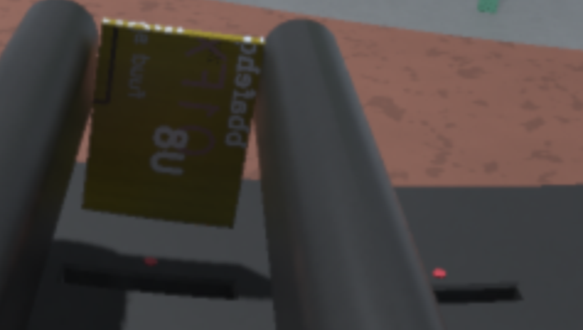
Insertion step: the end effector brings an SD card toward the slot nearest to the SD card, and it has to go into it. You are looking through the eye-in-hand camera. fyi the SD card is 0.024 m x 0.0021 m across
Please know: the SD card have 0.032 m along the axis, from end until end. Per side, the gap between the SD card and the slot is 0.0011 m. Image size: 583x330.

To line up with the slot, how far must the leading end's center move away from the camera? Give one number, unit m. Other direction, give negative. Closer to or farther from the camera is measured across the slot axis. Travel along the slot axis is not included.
-0.0083
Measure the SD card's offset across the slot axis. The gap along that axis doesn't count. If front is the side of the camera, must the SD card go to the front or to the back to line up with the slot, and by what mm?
To the front, 8.3 mm.
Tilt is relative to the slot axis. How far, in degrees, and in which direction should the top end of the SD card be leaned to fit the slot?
2° to the left
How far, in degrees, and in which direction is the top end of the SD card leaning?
2° to the right
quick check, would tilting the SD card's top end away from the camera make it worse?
yes
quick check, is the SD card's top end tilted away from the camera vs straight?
yes
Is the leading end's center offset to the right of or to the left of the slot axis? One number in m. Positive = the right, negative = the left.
0.0004
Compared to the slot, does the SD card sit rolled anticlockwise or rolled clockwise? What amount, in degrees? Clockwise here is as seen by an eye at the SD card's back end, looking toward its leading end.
0°
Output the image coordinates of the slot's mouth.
(148, 282)
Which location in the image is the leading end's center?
(157, 217)
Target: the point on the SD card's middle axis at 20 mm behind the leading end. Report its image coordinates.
(173, 105)
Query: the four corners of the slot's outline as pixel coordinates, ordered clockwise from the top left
(65, 264), (233, 282), (233, 297), (60, 280)
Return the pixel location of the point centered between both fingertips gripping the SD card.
(176, 73)
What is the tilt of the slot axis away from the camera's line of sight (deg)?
53°
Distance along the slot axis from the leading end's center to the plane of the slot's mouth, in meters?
0.0072 m
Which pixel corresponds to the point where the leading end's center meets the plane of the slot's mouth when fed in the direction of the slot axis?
(153, 253)
